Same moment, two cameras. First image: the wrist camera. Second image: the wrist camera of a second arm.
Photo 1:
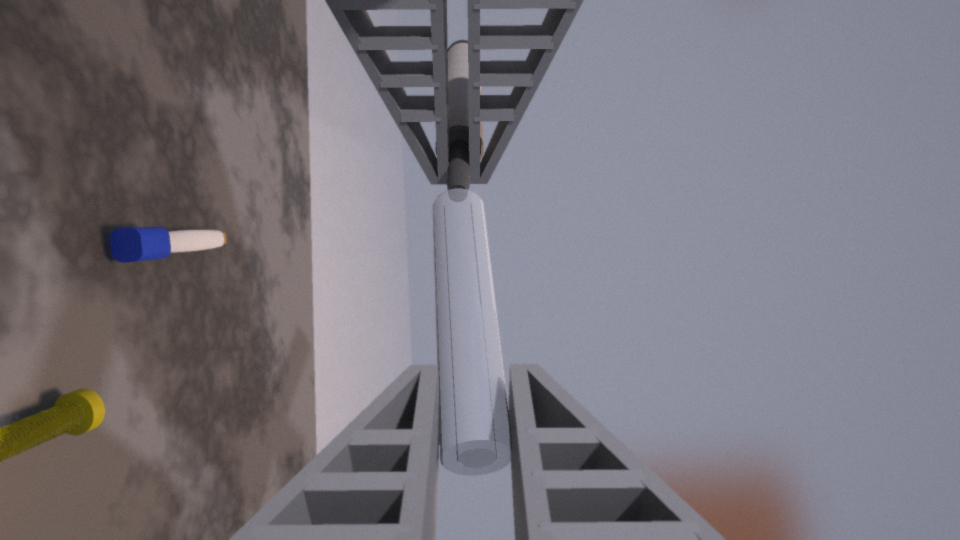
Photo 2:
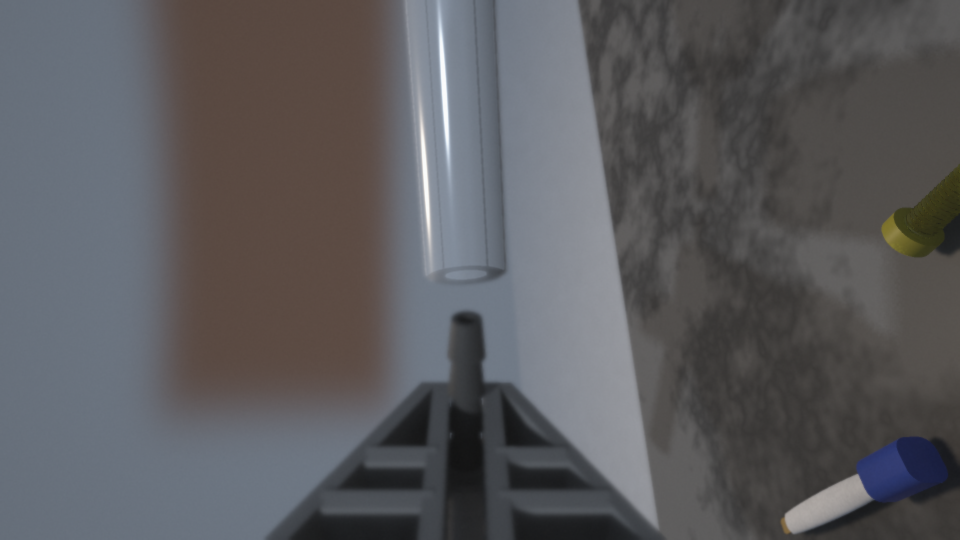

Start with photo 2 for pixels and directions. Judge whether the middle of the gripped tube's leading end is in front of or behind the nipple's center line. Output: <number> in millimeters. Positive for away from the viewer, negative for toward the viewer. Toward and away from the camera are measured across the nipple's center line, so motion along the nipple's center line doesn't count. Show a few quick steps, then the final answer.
Photo 2: leading end at (466, 274), nipple at (466, 318)
Photo 1: leading end at (457, 207), nipple at (457, 193)
Let g be the gap along the axis, d the offset away from photo 2's camera, and s the offset to the right in photo 2
s ≈ -0.1 mm
In photo 2 it looks 5.1 mm out along the axis: 0.87 g + 0.5 d = 5.1
In photo 1 it looks 2.6 mm out along the axis: 0.44 g + 0.9 d + 0.05 s = 2.6
Solving: g = 5.8 mm, d = 0.0 mm
Answer: 0.0
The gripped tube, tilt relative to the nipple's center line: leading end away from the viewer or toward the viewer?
toward
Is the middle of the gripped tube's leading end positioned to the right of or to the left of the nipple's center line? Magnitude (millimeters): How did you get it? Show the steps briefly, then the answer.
Leading end at (466, 274), nipple at (466, 318)
Gap along the axis ≈ 5.8 mm
Pushed straight on, it lands at (465, 318)
Its miss has a component of 0.8 px to the left
Scale that way ≈ 8.39 px/mm
Offset = 0.8 / 8.39 = 0.1 mm
Answer: 0.1 mm left
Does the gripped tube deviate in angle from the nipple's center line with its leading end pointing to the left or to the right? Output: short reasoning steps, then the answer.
Leading end at (466, 274)
20 mm back along its center line: (455, 93)
If it were straight, that would be at (466, 96)
The difference has a component of 11.6 px to the left
At about 9.58 px/mm, that's 11.6 / 9.58 = 1.2 mm
Its back end leans asin(1.2 / 20) = 3° that way, so its leading end points to the right
Answer: right
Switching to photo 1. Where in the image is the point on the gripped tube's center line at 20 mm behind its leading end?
(464, 287)
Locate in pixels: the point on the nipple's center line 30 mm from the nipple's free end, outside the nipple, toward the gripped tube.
(454, 281)
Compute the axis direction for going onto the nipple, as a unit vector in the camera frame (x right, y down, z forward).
[-0.01, -0.56, 0.83]
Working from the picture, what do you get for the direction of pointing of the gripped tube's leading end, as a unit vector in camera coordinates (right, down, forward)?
[-0.07, -0.72, 0.69]
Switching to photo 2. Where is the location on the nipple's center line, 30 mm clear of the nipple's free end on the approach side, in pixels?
(467, 52)
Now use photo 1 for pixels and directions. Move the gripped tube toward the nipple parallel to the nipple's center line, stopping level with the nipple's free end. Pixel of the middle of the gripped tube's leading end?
(458, 193)
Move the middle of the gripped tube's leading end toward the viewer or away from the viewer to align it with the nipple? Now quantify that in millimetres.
0.0 mm
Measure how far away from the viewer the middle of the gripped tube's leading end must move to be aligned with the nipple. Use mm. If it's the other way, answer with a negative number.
0.0
